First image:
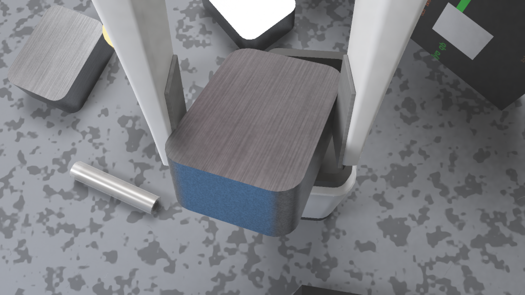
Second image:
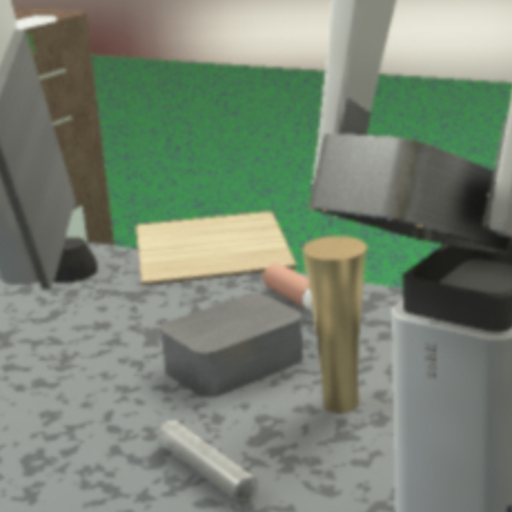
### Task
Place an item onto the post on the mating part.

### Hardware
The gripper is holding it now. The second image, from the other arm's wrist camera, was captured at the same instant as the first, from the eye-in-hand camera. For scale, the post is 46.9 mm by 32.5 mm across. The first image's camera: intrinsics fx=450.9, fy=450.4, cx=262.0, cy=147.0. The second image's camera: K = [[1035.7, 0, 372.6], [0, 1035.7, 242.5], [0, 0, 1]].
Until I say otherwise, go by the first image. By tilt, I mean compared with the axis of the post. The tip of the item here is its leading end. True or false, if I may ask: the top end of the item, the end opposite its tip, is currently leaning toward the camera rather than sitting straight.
False
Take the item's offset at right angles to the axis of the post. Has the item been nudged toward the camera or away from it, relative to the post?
Toward it
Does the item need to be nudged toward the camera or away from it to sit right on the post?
Away from it
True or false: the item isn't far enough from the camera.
True
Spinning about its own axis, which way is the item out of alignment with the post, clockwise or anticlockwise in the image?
It's out clockwise.
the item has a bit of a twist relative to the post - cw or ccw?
cw
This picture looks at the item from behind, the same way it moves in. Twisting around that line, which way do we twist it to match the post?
Counterclockwise.
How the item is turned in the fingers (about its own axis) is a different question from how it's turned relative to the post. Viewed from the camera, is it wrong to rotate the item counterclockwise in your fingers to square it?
No
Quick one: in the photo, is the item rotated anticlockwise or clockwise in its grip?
It's rotated clockwise in its grip.
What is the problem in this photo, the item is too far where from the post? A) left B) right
A
